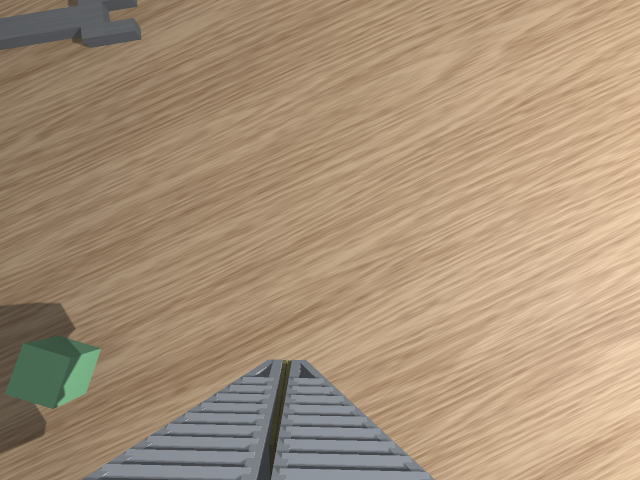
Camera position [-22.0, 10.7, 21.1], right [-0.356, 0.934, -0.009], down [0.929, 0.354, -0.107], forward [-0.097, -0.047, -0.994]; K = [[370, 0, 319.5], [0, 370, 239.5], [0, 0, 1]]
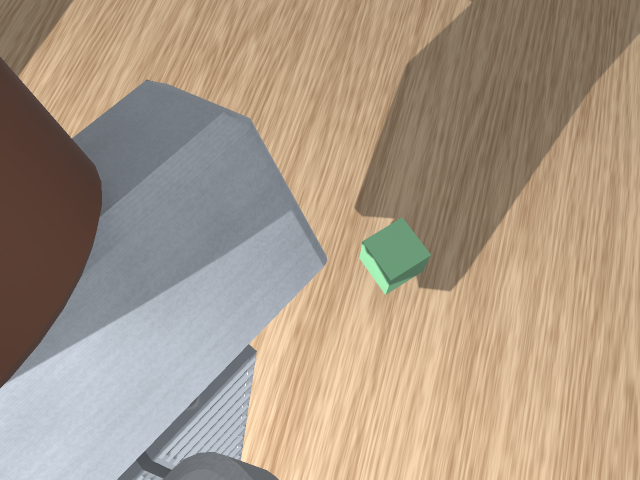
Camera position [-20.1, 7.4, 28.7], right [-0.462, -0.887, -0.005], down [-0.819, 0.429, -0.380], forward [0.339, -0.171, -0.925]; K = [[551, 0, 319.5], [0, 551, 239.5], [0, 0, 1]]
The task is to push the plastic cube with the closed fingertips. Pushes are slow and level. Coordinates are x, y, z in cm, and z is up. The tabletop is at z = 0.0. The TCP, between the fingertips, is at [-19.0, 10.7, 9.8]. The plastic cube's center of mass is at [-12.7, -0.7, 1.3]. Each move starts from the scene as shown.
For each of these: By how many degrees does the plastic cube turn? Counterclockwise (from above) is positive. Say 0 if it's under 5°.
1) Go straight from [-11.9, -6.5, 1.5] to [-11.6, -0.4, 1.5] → 69
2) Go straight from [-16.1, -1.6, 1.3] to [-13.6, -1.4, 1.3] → 15
